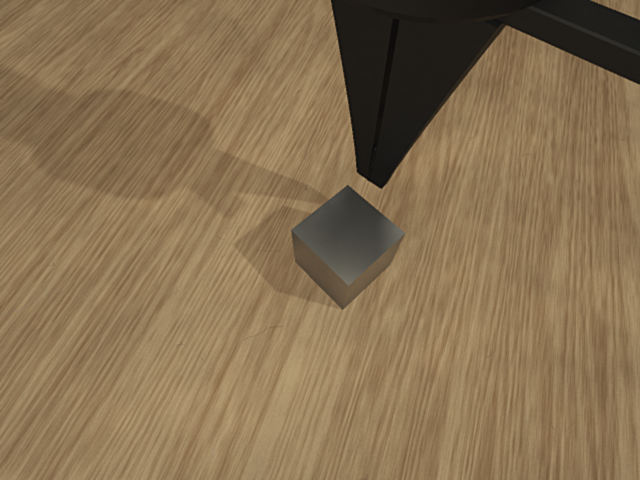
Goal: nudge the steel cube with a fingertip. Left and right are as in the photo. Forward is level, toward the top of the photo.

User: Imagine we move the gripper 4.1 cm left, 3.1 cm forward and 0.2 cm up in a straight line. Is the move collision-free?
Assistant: Yes
